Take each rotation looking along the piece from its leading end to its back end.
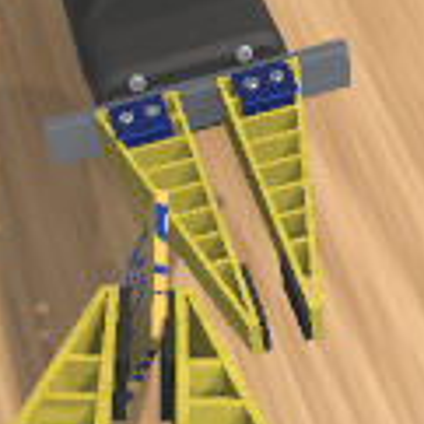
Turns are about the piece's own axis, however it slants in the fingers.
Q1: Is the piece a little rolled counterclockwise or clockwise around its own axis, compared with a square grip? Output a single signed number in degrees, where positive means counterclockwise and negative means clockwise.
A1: 15

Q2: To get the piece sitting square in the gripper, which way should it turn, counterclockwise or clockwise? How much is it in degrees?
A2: 15 degrees clockwise
